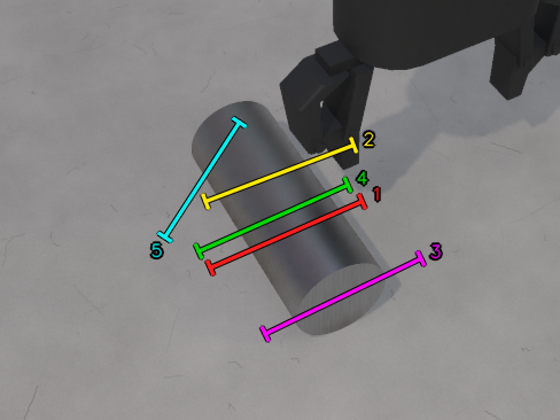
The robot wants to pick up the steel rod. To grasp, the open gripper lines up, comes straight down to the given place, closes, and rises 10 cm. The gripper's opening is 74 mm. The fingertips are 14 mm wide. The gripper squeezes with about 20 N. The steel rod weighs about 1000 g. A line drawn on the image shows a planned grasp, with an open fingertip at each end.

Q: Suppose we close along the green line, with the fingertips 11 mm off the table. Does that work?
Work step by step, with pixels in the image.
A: Open fingertips: (198, 251) and (347, 184)
Way in: clear.
The fingers overlap it by 30 mm from their tips.
Width at the pads: 40 mm
Once gripped, the pads press on it head-on.
Weight: about 1000 g
Center of mass: (283, 213), 7 mm horizontally from the middle of where it's gripped
The pads can hold that.
Answer: Yes.
